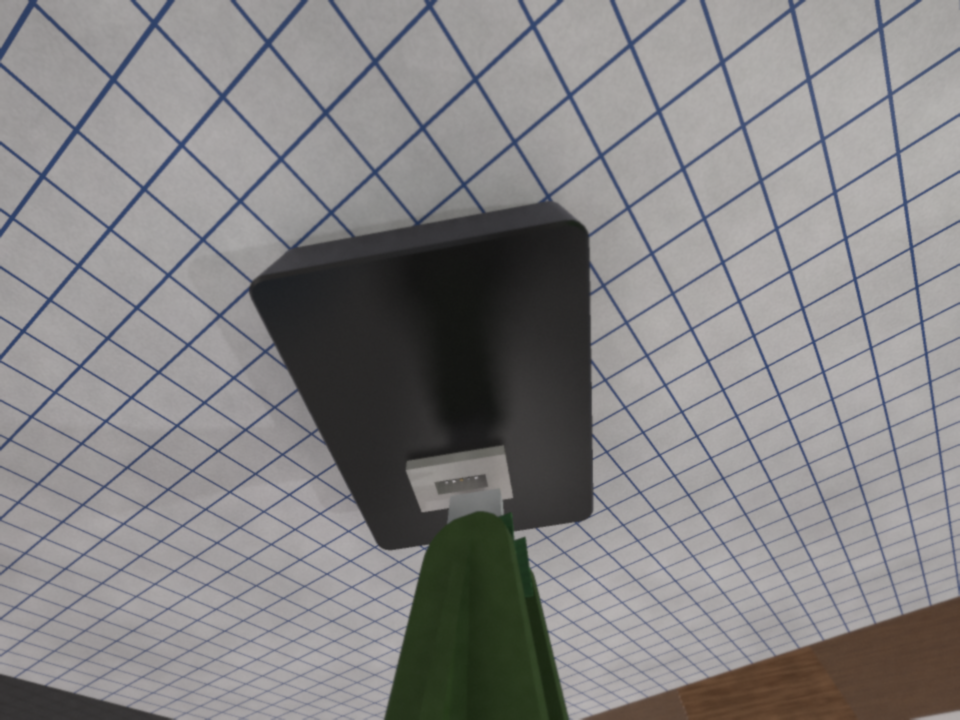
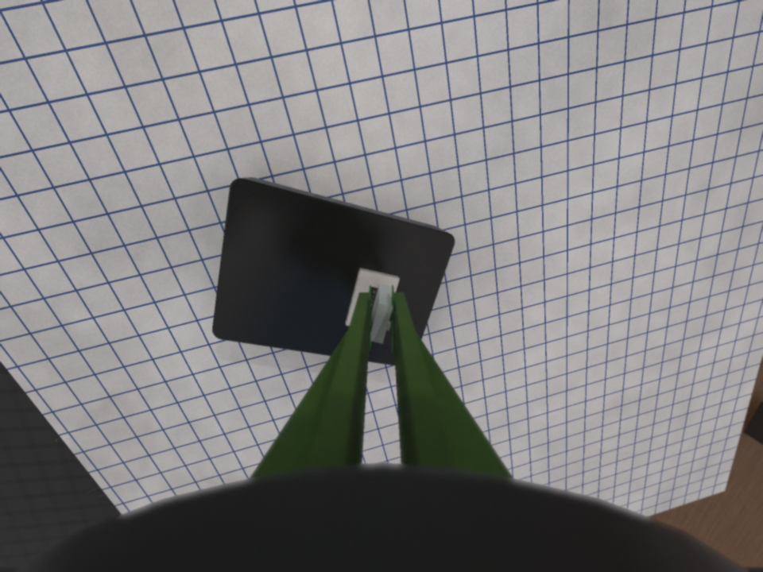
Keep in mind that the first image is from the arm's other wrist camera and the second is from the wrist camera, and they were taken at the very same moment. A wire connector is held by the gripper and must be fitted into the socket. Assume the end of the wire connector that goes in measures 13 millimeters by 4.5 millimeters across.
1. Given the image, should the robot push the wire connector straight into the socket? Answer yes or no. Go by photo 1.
No. Tilt the wire connector's rear end 3° right and 8° away from the camera, pivoting on its tip. Shift the wire connector 3.8 mm left and 1.7 mm towards the camera. Then slide it straight in.
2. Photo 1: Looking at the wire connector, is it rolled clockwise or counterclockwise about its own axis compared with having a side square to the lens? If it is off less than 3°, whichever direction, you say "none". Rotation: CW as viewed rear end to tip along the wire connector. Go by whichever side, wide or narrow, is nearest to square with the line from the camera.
Counterclockwise
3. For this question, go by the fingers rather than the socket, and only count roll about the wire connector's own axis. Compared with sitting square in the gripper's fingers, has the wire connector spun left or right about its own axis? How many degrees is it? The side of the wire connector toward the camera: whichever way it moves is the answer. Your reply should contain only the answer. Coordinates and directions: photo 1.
Right, 14°
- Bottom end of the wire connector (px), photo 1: (476, 497)
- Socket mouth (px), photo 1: (461, 484)
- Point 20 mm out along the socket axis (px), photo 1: (463, 556)
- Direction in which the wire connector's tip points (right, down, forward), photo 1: [0.00, -0.40, 0.92]
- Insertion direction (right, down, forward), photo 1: [-0.06, -0.53, 0.85]
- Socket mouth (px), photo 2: (372, 302)
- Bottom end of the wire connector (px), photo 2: (380, 298)
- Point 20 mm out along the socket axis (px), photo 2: (379, 323)
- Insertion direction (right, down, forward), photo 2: [-0.15, -0.34, 0.93]
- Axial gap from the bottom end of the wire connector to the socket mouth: 3.2 mm
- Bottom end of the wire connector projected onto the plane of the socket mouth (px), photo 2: (379, 295)
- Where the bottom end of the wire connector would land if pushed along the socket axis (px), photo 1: (475, 488)
